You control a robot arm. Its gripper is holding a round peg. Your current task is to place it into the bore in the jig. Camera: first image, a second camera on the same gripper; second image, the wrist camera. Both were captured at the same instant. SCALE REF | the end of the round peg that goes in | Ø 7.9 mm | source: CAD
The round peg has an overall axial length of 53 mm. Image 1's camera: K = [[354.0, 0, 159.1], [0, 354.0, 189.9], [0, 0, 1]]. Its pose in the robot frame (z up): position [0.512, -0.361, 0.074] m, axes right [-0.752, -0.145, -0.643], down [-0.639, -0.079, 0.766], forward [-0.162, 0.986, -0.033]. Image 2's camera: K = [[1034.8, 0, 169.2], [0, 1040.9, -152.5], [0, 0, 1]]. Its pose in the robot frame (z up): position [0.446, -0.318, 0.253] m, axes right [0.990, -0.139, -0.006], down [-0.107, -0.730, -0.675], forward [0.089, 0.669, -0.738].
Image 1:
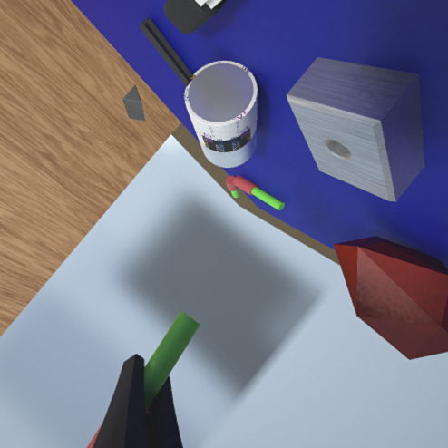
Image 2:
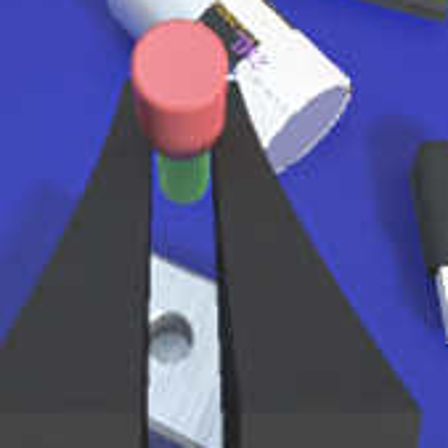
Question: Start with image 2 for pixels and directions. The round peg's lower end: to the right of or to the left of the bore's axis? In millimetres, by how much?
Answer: 2.9 mm right
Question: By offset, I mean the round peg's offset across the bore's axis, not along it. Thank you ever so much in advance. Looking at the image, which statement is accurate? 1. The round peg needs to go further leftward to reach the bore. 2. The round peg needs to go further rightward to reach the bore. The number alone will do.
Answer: 1
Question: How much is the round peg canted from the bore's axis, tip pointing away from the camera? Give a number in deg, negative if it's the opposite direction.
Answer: 11
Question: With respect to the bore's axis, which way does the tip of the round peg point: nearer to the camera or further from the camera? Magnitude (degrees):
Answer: 11° further
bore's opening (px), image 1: (337, 149)
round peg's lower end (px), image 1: (190, 317)
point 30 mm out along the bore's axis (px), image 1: (283, 214)
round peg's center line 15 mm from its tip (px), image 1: (165, 356)
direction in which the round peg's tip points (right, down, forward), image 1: [0.57, -0.79, 0.21]
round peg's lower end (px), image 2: (183, 177)
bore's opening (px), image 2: (169, 336)
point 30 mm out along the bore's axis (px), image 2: (168, 285)
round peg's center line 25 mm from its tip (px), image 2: (181, 132)
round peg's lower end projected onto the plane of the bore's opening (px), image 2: (182, 338)
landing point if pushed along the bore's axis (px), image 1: (333, 144)
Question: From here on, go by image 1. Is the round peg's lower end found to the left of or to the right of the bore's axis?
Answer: left
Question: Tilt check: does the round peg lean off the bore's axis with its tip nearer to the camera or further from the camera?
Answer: further
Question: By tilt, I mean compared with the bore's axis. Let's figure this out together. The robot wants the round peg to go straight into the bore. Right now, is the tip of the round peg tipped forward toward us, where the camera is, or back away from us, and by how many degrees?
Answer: Back away from us, 9 degrees.
